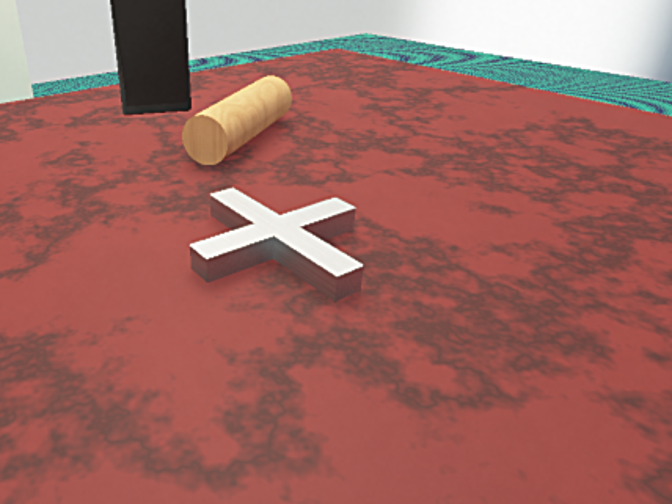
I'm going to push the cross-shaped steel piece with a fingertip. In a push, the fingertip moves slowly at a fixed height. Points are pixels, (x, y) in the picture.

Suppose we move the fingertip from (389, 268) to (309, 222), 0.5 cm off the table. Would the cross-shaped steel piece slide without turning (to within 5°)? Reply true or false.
false
